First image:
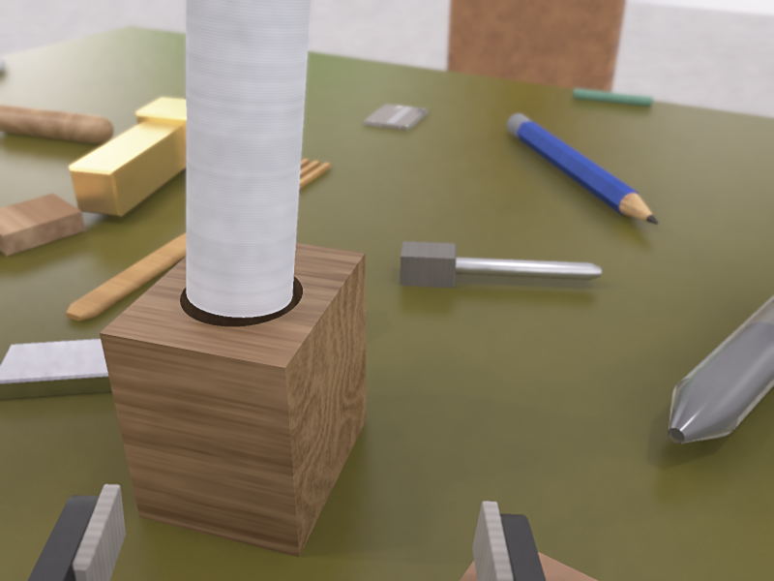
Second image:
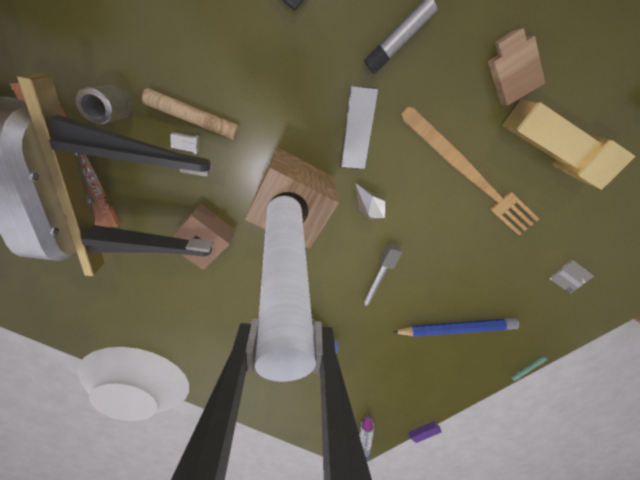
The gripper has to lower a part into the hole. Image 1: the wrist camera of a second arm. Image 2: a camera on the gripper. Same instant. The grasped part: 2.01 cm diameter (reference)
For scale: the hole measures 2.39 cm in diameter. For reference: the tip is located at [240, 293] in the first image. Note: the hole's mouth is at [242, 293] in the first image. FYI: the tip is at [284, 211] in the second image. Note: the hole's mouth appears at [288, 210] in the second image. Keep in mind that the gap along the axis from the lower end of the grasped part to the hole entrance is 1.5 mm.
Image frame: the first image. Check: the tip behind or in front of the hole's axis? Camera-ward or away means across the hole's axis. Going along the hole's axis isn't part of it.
in front
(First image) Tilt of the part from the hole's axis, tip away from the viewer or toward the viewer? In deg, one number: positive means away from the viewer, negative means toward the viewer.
-4
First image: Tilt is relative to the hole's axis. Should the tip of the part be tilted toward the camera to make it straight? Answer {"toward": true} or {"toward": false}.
{"toward": false}
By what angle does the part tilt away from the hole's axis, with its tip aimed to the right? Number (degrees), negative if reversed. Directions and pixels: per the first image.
-7
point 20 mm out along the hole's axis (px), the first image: [232, 199]
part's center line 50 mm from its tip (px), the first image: [248, 21]
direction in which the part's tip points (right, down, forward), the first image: [-0.11, 0.90, 0.42]
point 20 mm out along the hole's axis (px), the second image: [286, 226]
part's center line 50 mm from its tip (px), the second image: [284, 269]
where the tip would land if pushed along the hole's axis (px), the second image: [284, 210]
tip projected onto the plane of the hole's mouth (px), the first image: [240, 299]
